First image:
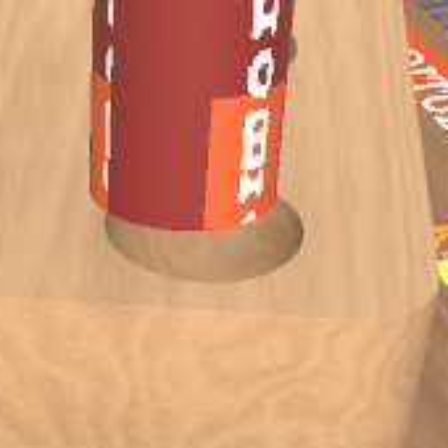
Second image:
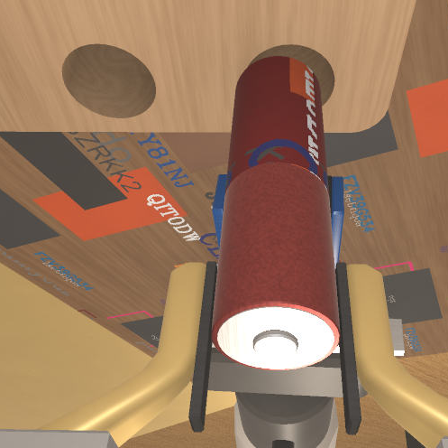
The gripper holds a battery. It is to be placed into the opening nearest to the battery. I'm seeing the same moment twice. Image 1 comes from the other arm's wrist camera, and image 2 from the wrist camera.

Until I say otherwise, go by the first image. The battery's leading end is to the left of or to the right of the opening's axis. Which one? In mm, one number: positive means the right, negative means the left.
-3
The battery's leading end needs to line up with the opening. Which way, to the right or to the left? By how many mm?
3 mm right
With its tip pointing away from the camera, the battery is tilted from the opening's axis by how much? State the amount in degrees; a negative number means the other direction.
-8
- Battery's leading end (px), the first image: (182, 194)
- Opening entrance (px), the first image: (203, 225)
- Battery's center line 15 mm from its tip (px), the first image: (190, 59)
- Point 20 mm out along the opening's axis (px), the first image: (218, 58)
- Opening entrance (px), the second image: (288, 84)
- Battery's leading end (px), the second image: (277, 95)
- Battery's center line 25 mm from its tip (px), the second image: (277, 161)
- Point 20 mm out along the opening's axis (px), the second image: (290, 143)
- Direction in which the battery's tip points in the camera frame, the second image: [0.02, -0.78, 0.63]
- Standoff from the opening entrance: 4 mm
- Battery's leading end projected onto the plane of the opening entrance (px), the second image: (277, 84)
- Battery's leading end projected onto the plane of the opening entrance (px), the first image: (180, 224)
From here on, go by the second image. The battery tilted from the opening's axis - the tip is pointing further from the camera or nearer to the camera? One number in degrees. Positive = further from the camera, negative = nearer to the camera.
9
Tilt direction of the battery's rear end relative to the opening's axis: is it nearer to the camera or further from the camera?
Nearer
